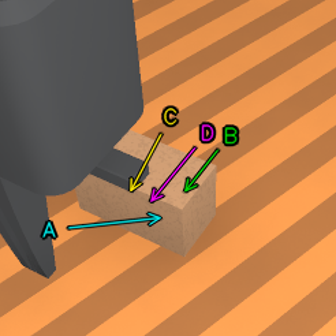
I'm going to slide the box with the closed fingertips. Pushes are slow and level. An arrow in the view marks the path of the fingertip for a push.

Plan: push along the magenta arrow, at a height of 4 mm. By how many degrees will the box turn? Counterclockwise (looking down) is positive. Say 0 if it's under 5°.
0
